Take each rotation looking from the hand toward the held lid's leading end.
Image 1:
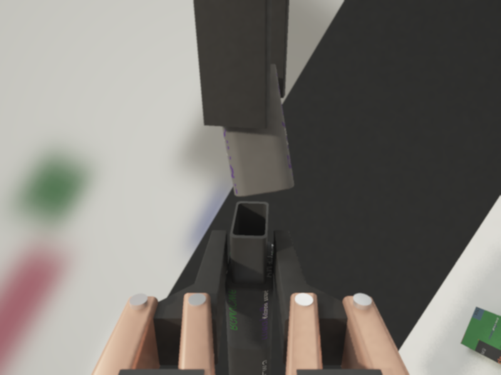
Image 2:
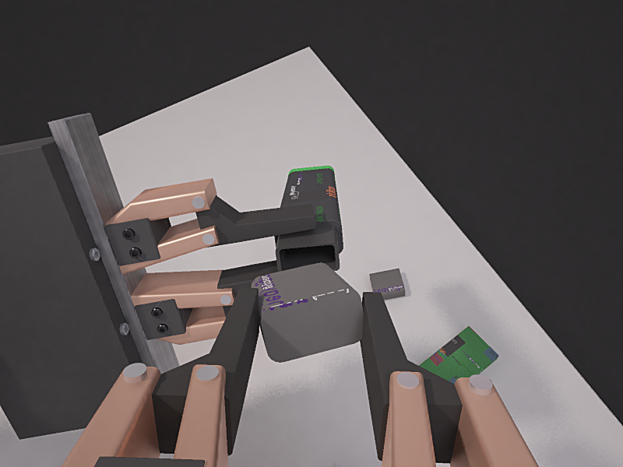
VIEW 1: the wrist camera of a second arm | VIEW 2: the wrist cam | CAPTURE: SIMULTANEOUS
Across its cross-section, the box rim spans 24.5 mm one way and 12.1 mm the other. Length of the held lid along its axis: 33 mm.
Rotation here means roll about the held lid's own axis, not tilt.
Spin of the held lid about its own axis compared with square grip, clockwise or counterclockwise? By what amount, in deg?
counterclockwise, 11.5 degrees
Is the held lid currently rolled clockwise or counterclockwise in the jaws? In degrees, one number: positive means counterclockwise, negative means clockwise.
11.5
